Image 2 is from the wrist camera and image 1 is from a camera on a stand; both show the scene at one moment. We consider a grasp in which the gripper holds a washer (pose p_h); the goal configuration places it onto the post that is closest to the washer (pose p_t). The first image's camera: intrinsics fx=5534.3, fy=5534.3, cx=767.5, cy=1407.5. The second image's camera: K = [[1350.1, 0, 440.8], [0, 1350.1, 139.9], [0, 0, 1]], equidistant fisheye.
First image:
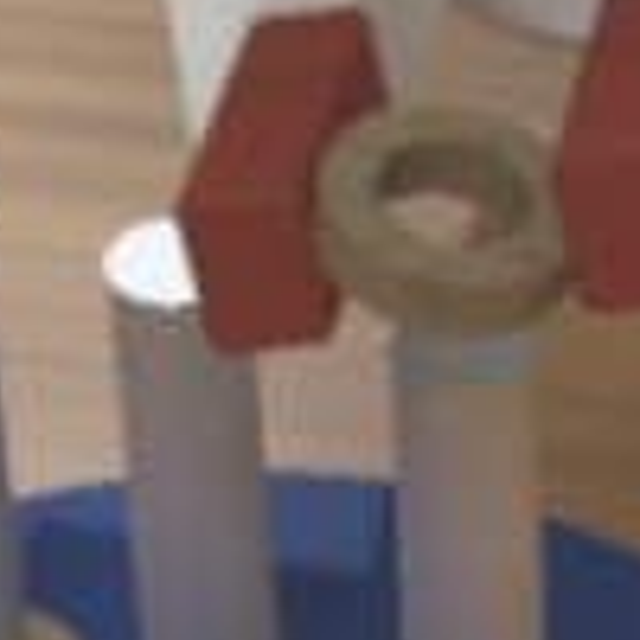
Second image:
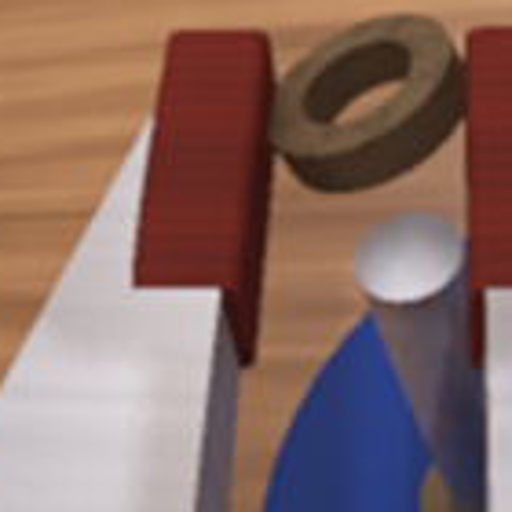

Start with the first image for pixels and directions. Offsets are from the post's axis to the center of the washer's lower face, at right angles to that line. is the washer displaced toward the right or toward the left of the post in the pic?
toward the left

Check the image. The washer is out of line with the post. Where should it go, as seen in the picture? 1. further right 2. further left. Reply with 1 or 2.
1

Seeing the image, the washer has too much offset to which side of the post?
The left

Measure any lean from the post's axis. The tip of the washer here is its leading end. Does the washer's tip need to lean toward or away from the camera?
It needs to lean toward the camera.

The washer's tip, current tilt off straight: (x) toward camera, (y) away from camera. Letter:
y

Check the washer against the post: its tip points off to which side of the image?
Left

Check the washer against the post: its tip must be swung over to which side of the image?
Right

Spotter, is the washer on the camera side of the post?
Yes

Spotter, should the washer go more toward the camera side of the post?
No

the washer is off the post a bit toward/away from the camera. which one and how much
toward, 5 mm
